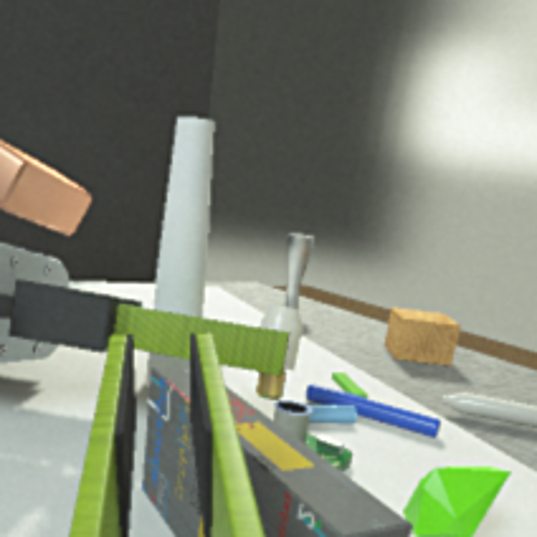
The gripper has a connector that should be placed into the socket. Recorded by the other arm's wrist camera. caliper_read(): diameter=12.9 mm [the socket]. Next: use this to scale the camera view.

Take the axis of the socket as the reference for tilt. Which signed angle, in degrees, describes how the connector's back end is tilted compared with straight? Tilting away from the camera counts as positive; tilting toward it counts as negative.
+13.2°
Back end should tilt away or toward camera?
toward
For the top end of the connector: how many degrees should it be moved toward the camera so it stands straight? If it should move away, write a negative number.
+13.2°
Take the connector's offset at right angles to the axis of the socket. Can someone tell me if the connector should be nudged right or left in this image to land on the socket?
It should be nudged right.
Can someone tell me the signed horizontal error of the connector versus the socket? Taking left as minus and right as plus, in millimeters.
-11.2 mm
